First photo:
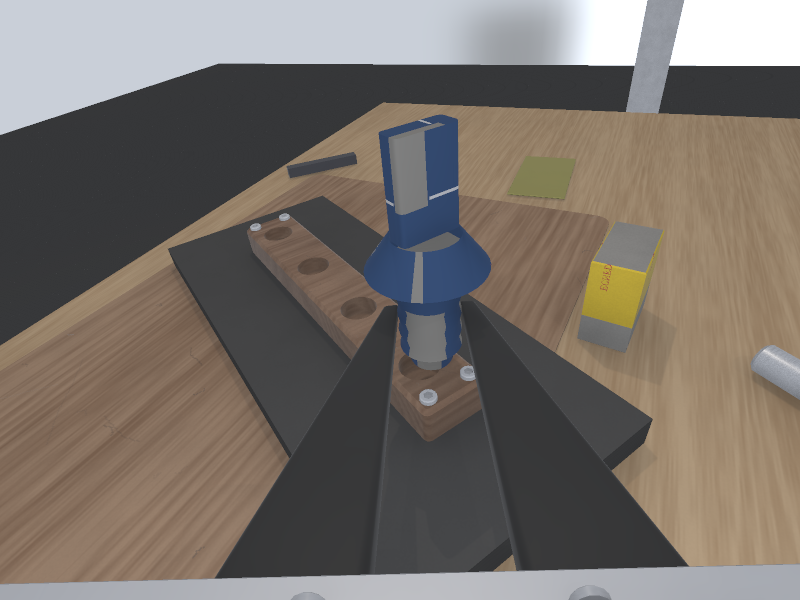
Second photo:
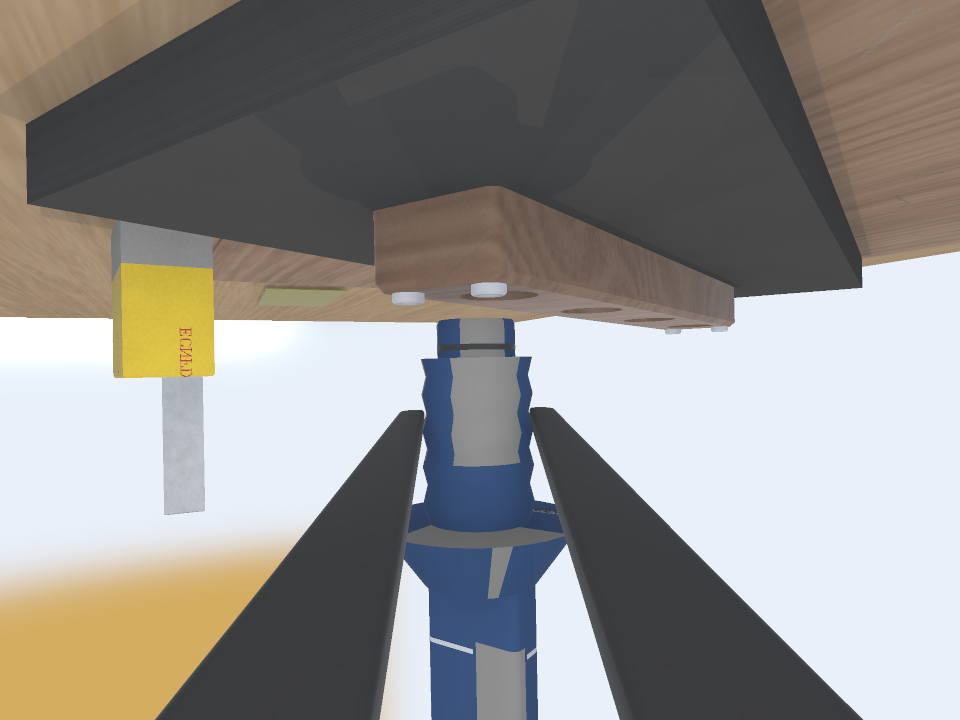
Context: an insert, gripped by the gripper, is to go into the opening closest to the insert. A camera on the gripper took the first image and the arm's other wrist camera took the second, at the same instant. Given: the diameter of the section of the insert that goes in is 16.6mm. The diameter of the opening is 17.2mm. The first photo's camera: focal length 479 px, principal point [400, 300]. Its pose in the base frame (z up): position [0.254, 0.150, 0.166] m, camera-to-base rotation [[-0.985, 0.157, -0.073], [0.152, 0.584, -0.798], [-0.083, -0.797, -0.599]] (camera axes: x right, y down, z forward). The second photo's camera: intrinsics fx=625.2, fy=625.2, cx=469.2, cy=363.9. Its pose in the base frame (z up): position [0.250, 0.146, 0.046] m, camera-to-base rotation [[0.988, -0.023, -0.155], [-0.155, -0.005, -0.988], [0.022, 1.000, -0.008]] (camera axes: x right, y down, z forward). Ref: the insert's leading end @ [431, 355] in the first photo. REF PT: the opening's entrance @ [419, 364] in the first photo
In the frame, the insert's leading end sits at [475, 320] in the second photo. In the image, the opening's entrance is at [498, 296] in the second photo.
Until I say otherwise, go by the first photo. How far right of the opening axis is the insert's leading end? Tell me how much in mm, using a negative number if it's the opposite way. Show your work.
Tip at [431, 355], opening at [419, 364]
Gap along the axis ≈ 5.2 mm
Pushed straight in, it lands at [432, 365]
Its miss has a component of 12.7 px right
Scale that way ≈ 2.5 px/mm
Offset = 12.7 / 2.5 = 5.1 mm
Answer: +5.1
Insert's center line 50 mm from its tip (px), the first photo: [425, 245]
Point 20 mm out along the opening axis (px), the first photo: [416, 326]
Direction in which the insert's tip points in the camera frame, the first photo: [0.08, 0.80, 0.59]
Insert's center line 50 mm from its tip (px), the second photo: [480, 555]
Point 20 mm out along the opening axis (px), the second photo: [500, 389]
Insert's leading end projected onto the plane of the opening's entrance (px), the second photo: [474, 296]
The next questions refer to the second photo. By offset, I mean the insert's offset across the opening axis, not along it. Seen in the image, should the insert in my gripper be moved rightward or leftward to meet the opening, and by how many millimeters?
Rightward, 5.1 mm
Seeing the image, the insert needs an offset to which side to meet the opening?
The right
